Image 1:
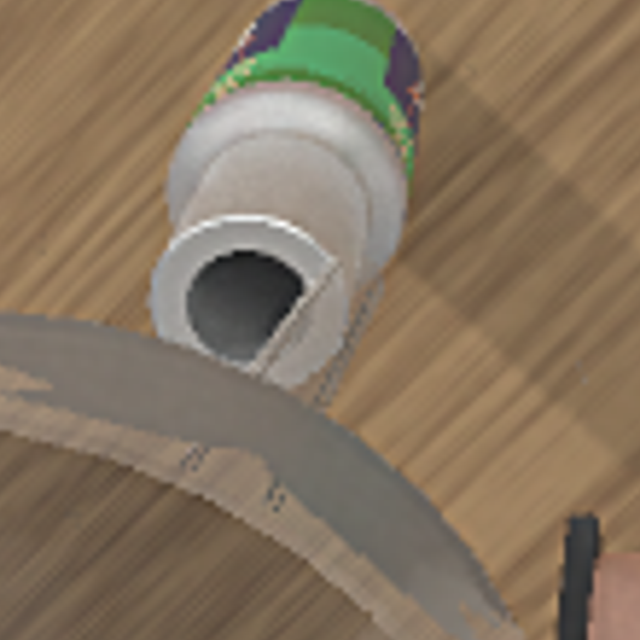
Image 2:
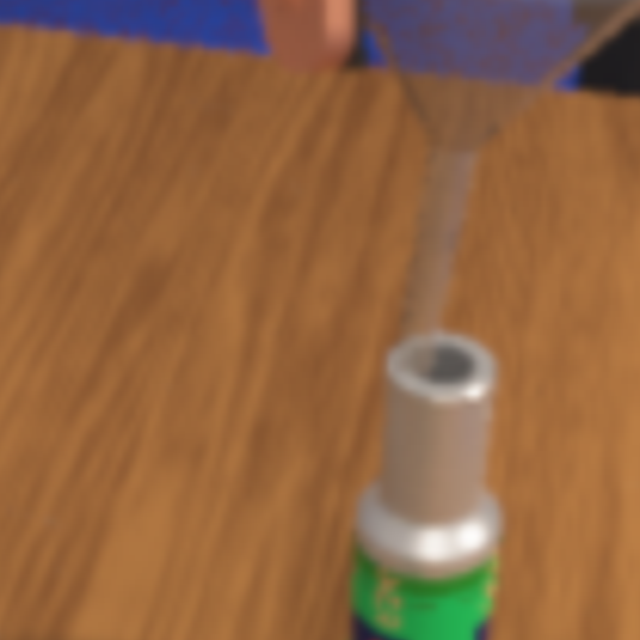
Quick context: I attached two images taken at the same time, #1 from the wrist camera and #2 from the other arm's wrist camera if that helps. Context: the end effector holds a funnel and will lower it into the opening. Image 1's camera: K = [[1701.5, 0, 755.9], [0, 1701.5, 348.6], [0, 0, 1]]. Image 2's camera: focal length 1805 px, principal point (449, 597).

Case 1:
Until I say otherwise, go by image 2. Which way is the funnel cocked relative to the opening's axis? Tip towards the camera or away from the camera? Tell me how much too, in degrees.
Towards, 6.5°
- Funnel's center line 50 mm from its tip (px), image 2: (468, 62)
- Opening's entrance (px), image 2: (441, 363)
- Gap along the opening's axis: 6 mm

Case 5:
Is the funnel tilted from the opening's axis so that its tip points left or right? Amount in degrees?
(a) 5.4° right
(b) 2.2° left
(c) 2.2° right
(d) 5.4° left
d
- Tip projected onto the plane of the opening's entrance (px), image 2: (410, 398)

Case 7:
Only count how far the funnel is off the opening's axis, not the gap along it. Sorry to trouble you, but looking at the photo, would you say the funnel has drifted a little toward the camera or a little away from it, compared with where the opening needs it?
toward
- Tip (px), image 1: (352, 282)
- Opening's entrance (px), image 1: (249, 308)
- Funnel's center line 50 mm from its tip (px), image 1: (176, 575)
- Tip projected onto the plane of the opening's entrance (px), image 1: (356, 259)
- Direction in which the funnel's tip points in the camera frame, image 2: [-0.17, 0.78, 0.60]
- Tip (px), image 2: (412, 366)
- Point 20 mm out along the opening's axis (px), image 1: (218, 395)
